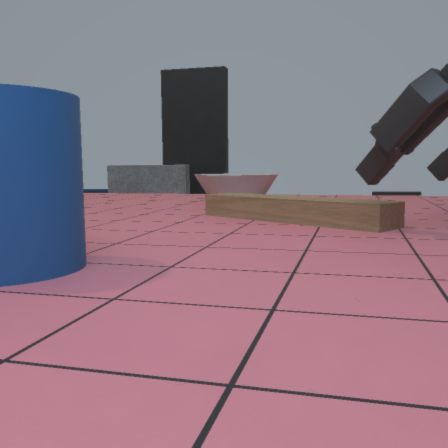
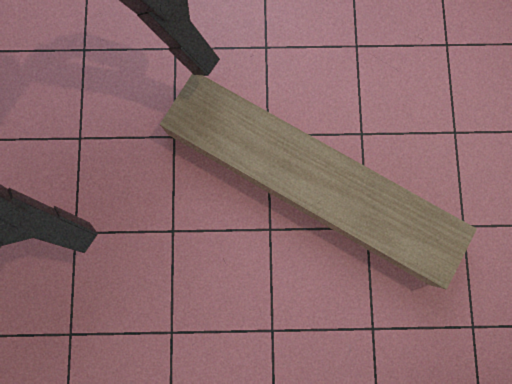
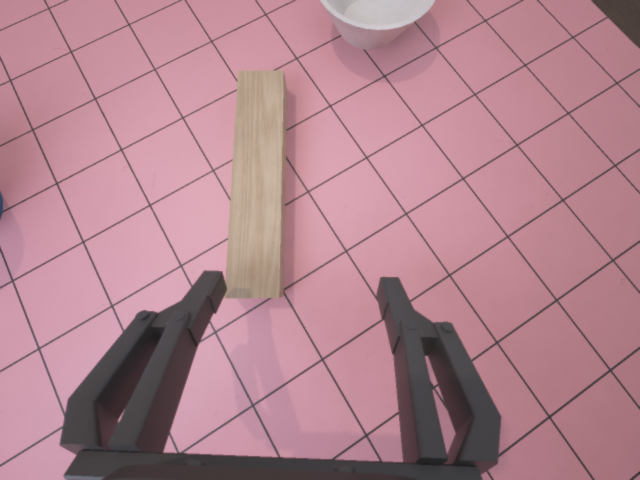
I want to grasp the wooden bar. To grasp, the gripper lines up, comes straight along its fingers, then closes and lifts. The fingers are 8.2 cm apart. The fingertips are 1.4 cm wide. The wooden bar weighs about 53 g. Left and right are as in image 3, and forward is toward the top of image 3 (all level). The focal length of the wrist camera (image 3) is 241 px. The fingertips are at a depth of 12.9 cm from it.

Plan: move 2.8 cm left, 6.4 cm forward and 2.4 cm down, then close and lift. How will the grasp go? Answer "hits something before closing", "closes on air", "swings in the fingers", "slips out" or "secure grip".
secure grip

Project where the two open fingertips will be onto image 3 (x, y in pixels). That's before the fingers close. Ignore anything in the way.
(204, 185) and (324, 189)

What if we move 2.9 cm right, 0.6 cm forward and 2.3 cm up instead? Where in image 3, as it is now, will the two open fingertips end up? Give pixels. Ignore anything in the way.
(270, 266) and (455, 272)

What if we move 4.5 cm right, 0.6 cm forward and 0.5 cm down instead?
(308, 269) and (455, 274)
